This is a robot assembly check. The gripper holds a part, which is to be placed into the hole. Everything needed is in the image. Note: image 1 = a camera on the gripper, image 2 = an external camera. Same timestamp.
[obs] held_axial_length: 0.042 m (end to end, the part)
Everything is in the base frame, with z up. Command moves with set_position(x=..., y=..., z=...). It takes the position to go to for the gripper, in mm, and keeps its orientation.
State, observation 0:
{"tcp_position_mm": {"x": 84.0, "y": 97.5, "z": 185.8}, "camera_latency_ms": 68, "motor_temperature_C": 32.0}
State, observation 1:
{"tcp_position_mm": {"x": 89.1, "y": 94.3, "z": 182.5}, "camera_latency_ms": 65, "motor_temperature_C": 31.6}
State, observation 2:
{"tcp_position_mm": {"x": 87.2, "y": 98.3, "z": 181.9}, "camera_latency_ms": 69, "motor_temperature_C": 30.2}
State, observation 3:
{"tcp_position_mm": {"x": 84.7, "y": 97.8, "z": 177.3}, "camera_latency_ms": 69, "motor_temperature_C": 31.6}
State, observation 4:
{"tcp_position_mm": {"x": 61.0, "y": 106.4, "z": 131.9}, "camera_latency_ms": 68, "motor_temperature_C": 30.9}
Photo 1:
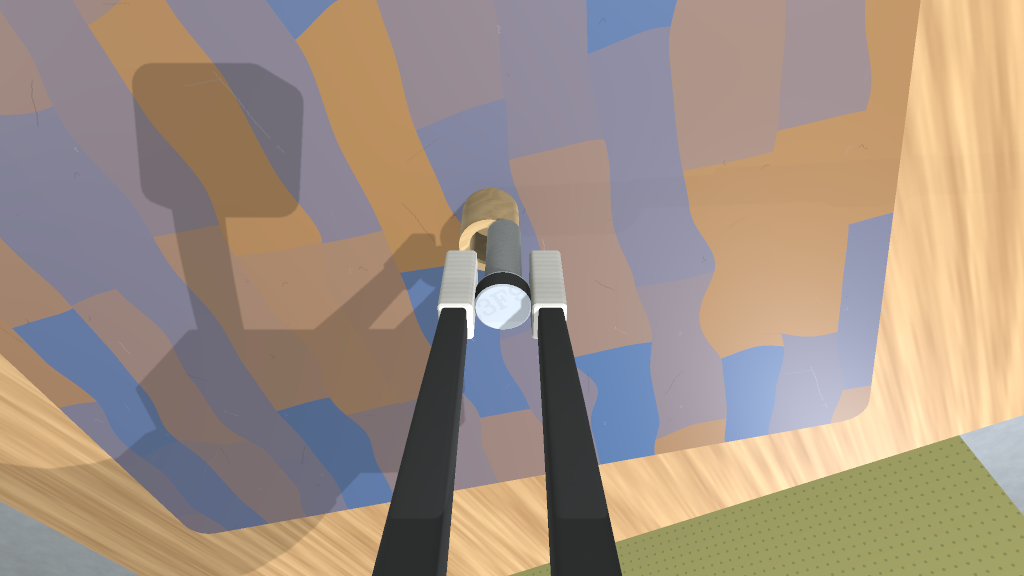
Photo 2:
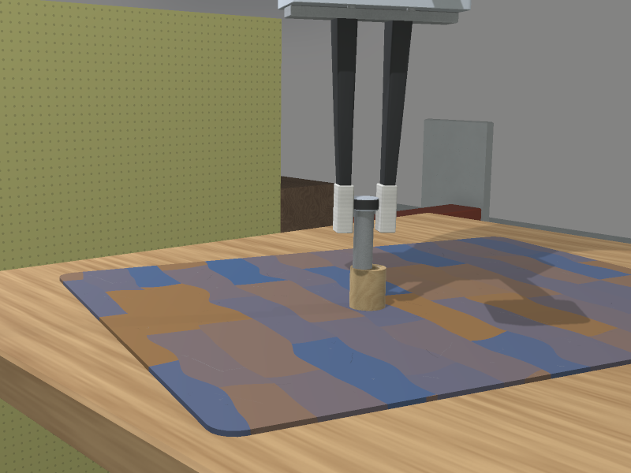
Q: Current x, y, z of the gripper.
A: {"x": 61.0, "y": 106.4, "z": 131.9}
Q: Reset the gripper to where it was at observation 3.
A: set_position(x=84.7, y=97.8, z=177.3)
